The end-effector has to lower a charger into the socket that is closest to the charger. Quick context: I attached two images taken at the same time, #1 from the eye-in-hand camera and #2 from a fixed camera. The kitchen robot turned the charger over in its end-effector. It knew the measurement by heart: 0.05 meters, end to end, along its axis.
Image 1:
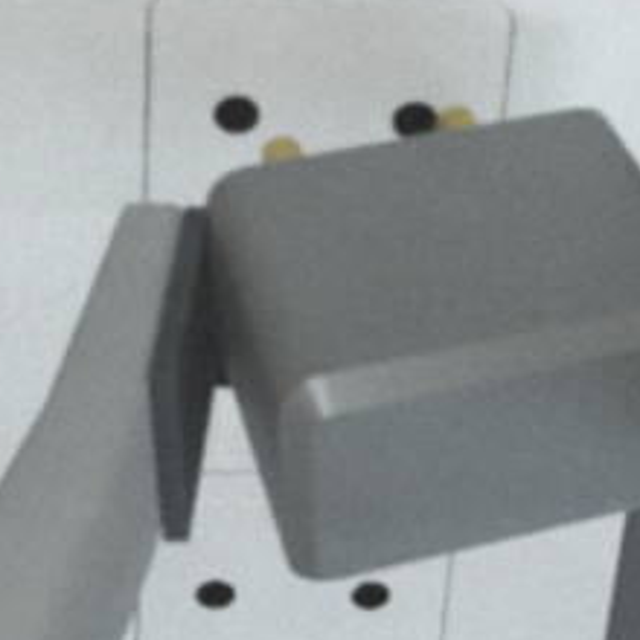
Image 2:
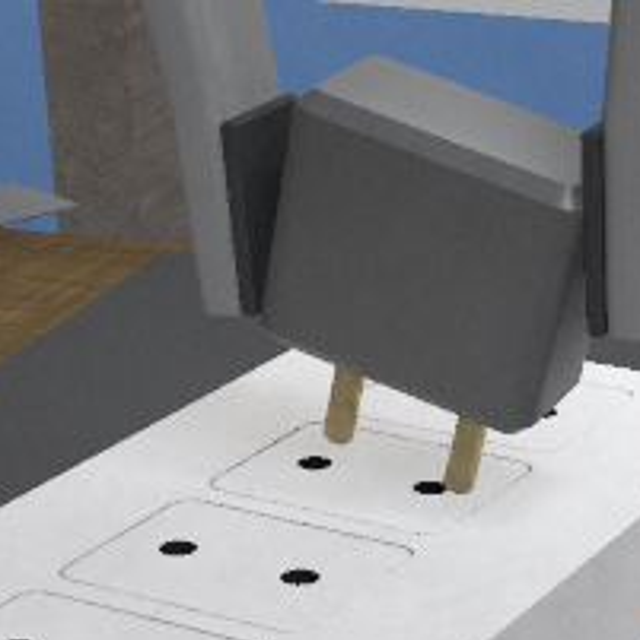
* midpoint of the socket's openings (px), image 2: [371, 475]
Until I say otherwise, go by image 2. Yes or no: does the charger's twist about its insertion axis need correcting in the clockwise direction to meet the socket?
Yes
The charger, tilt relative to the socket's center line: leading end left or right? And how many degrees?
left, 11 degrees
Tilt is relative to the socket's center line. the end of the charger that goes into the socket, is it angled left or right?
left
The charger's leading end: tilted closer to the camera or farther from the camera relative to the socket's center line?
farther
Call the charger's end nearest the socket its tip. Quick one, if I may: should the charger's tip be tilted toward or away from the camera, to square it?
Toward
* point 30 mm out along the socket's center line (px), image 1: [331, 290]
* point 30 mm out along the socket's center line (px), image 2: [368, 265]
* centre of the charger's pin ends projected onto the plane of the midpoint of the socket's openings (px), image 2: [397, 481]
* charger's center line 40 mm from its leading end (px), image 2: [454, 192]
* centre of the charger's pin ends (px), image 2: [397, 463]
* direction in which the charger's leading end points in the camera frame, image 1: [-0.31, -0.46, 0.83]
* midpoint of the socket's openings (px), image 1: [326, 118]
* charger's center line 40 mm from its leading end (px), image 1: [487, 380]
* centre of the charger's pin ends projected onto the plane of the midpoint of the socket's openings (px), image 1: [366, 121]
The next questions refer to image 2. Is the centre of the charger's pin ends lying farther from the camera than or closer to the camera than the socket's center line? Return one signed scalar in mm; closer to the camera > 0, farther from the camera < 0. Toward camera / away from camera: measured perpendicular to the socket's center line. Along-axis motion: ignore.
+2.4
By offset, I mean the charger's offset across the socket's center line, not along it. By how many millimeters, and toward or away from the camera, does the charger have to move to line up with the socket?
2.4 mm away from the camera.
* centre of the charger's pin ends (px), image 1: [367, 135]
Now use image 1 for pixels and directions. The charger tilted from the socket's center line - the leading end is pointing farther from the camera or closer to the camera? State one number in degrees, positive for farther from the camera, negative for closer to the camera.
-2
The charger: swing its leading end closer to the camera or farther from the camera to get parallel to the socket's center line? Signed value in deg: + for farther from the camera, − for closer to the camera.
+2
